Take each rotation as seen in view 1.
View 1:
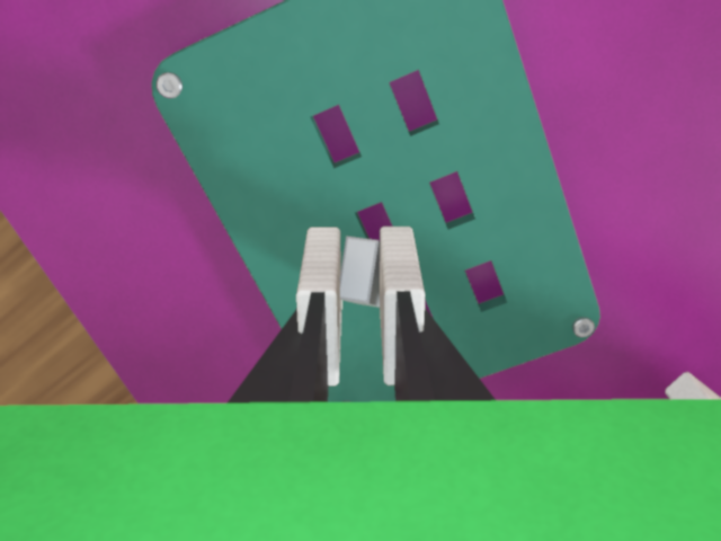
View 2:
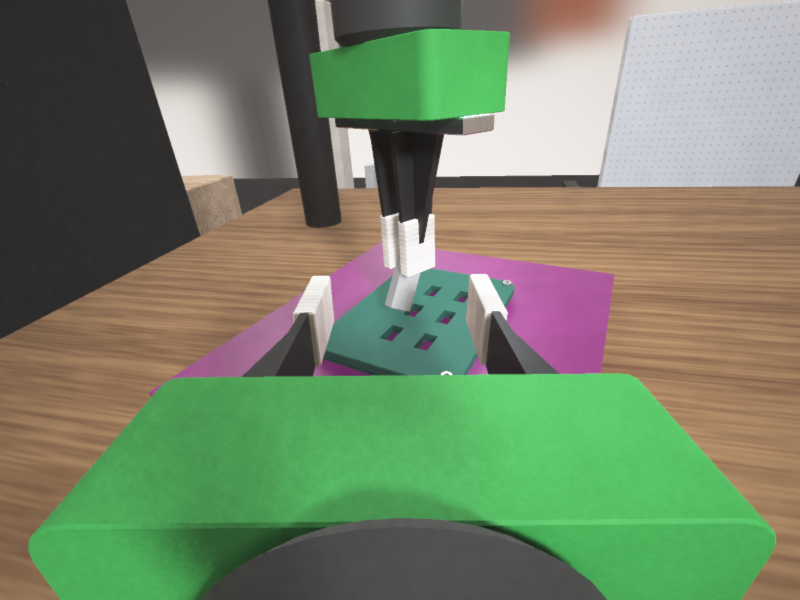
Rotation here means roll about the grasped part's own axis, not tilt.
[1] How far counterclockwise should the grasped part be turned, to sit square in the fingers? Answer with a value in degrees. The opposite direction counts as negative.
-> +9.5
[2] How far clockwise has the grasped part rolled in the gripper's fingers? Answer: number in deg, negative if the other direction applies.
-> +9.5
